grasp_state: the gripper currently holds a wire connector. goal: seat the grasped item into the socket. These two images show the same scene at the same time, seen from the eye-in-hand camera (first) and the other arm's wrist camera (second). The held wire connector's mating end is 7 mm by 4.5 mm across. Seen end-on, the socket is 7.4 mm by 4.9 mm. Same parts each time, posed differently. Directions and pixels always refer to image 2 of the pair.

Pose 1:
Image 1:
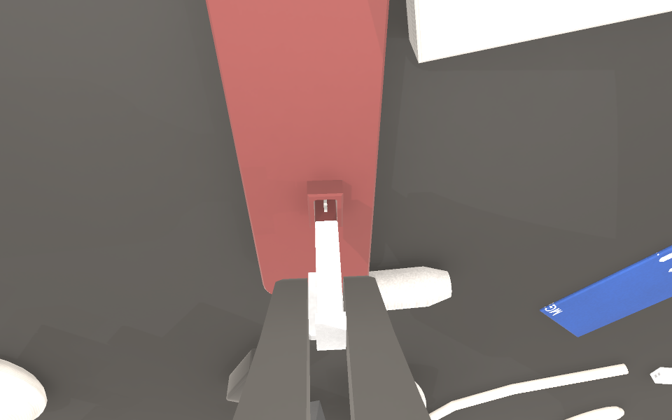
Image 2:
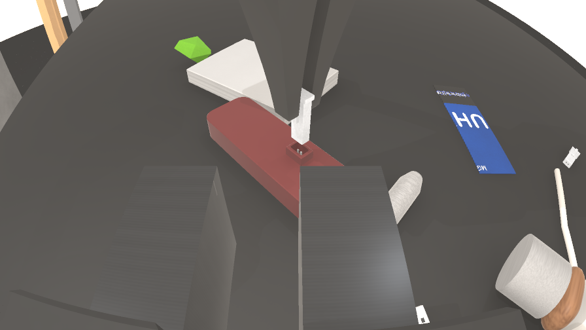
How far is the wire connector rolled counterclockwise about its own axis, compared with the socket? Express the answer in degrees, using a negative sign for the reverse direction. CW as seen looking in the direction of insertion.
0
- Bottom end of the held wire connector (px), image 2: (300,138)
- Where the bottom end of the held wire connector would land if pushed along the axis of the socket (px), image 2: (299,148)

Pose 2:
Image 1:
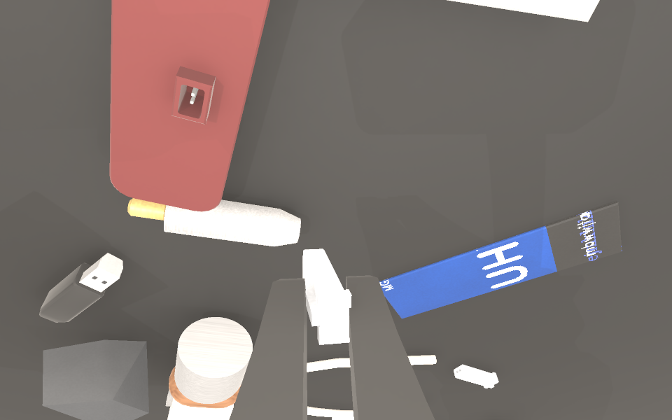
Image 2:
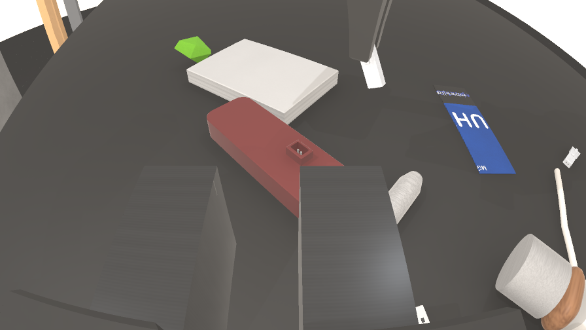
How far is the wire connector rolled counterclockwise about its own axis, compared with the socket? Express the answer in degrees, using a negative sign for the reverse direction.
14
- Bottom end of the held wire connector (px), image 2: (377,86)
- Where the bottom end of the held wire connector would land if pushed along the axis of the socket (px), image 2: (366,132)

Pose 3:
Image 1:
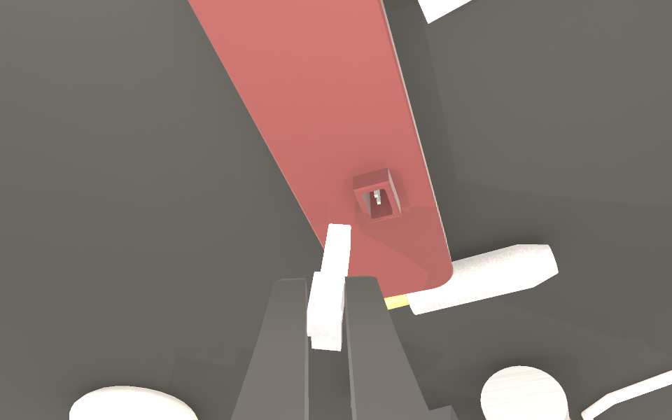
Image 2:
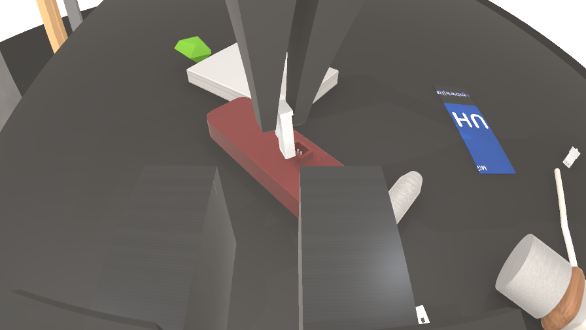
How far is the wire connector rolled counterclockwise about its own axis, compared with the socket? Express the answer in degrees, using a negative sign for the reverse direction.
-19
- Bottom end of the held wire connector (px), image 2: (287,152)
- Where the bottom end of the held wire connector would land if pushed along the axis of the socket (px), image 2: (287,160)

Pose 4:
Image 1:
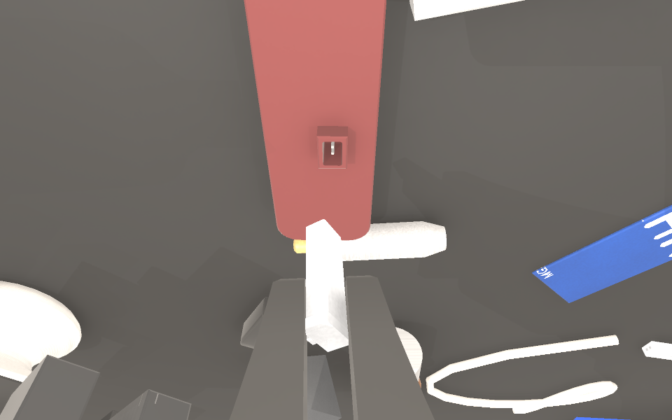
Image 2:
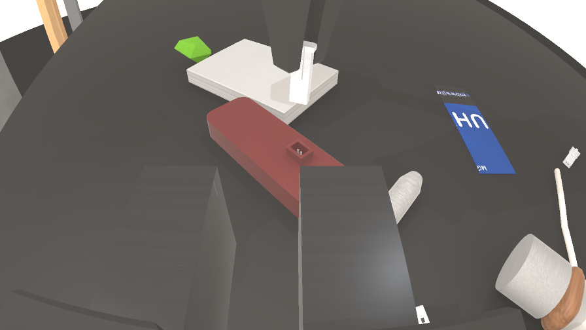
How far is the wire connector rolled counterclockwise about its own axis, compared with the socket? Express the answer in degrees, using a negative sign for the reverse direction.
30
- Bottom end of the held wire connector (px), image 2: (299,100)
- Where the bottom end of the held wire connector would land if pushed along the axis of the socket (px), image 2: (297,149)

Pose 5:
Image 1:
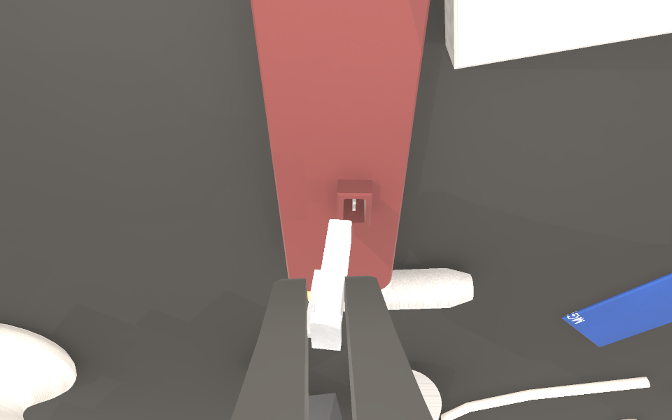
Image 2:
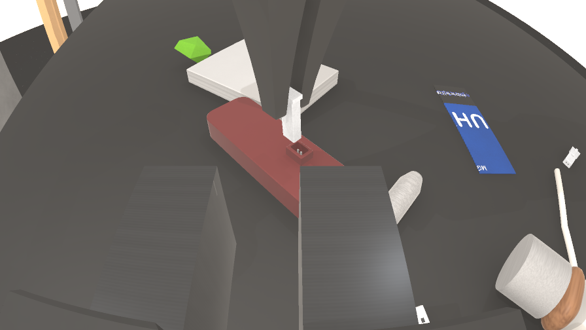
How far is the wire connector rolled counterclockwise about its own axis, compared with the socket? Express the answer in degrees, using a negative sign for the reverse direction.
0
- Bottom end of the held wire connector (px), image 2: (292,136)
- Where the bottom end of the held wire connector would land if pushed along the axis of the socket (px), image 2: (291,149)

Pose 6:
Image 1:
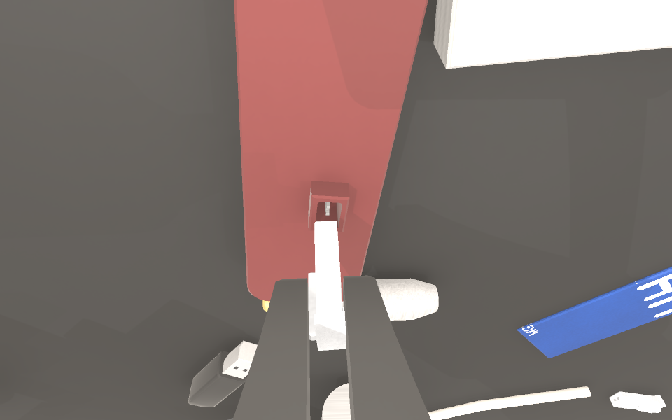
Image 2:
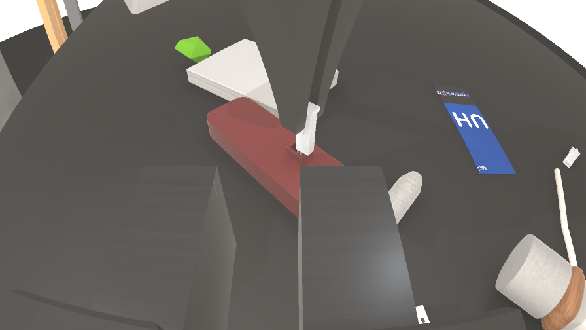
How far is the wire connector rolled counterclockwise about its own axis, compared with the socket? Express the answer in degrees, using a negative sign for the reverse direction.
9
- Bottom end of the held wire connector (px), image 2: (304,149)
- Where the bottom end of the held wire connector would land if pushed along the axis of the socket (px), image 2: (304,152)
